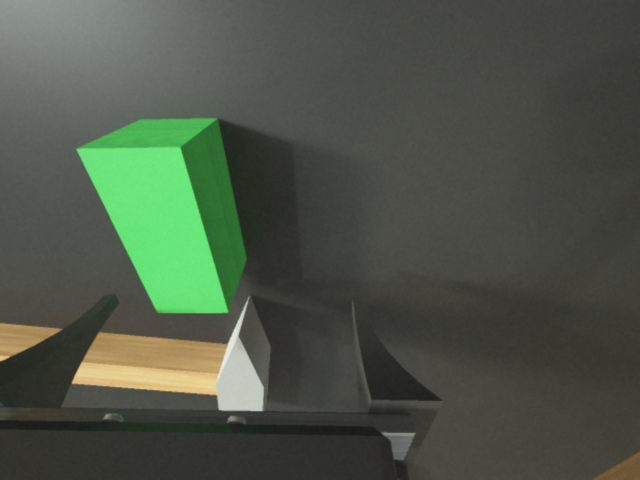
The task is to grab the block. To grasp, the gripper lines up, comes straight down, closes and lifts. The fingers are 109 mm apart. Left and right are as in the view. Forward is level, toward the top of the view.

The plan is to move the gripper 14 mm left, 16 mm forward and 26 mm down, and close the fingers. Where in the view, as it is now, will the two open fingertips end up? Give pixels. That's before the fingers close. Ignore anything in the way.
(106, 238) and (321, 242)

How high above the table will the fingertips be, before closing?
9 mm

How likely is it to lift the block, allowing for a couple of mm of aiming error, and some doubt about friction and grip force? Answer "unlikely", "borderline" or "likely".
likely

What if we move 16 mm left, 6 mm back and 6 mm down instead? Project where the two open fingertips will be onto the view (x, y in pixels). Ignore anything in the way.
(97, 296) and (318, 300)

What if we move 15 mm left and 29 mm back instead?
(109, 336) and (319, 340)

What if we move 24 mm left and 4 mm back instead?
(69, 303) and (300, 307)

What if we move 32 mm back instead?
(141, 341) and (348, 344)
